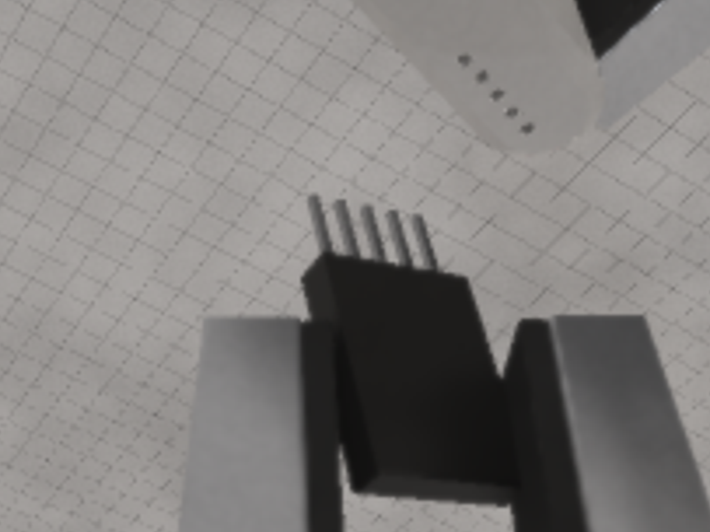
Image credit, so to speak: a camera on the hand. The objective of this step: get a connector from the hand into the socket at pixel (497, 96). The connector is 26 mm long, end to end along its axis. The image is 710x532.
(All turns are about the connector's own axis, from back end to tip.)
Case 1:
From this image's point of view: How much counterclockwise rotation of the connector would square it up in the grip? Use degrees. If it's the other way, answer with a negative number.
26.0
